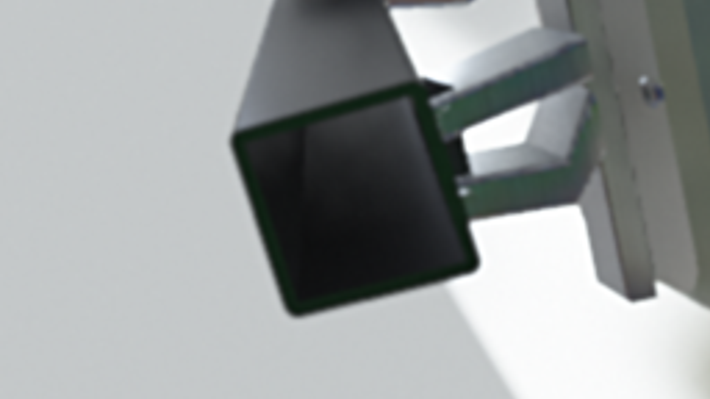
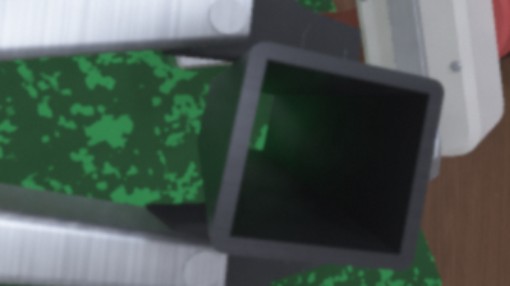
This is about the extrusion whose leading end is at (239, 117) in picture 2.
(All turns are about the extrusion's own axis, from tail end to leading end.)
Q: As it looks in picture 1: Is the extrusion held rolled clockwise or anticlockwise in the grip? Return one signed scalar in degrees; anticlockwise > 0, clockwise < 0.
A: +6.3
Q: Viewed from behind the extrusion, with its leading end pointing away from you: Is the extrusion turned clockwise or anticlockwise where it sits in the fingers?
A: Clockwise
